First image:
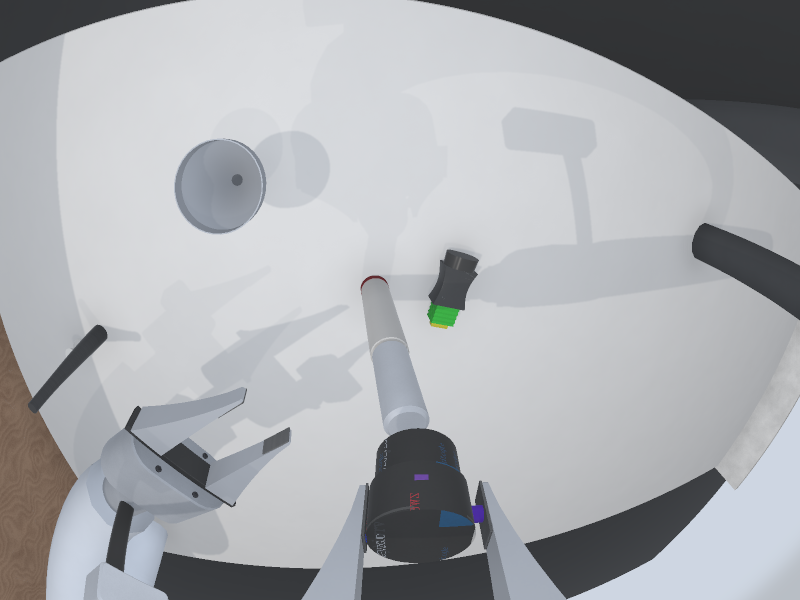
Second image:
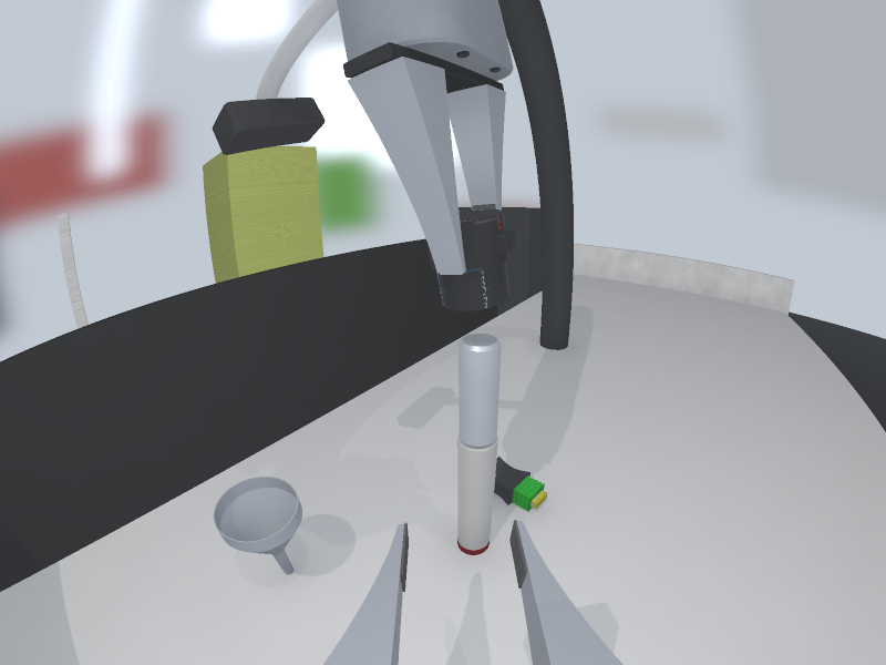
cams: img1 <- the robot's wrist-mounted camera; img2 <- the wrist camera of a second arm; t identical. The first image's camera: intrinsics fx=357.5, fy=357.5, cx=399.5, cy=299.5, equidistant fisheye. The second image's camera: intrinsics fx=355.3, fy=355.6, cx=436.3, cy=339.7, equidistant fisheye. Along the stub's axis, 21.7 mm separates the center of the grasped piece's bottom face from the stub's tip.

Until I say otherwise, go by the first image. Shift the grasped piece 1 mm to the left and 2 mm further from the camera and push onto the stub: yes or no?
No. Tilt the grasped piece's back end 8° to the right and 5° further from the camera, pivoting on its leading end. Then make that move, and slide it straight on.
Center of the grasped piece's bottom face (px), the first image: (416, 457)
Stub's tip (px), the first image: (407, 426)
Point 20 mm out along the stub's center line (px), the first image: (415, 457)
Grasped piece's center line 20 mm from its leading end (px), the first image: (418, 493)
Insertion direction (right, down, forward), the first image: [-0.15, -0.41, 0.90]
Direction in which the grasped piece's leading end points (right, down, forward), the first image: [0.00, -0.35, 0.94]
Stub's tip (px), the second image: (479, 339)
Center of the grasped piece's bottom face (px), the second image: (475, 297)
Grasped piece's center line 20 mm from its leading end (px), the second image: (469, 258)
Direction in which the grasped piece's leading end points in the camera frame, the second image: [0.17, 0.88, 0.45]
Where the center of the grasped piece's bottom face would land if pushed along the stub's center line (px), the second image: (475, 338)
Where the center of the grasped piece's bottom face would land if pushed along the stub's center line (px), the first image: (407, 422)
